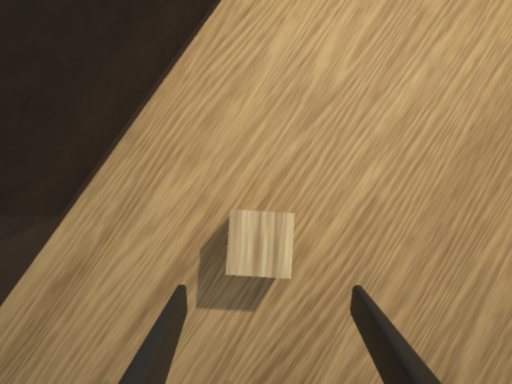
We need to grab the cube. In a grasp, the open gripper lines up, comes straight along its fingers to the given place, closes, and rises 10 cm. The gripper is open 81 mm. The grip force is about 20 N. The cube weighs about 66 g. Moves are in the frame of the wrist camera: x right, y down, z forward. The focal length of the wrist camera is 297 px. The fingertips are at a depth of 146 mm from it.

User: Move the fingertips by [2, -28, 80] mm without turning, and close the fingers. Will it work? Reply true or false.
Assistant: true
